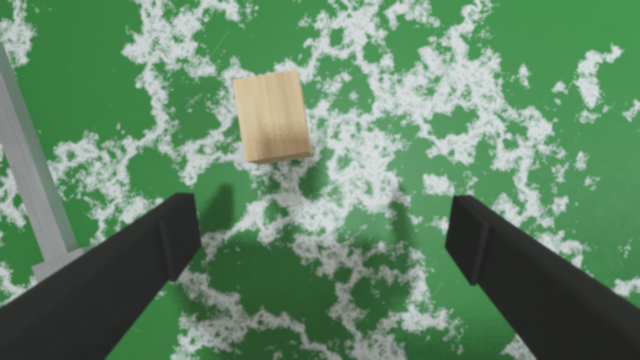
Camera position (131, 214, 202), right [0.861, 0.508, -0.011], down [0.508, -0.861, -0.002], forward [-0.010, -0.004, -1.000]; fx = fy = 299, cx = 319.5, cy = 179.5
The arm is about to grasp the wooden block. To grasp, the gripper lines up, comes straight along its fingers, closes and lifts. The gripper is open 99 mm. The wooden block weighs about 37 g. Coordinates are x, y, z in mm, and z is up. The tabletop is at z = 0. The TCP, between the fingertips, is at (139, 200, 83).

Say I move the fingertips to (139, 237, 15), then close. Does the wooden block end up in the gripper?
No

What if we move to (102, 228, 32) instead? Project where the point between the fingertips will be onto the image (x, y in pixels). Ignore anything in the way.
(292, 132)

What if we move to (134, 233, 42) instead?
(347, 153)

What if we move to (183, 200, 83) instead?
(419, 277)
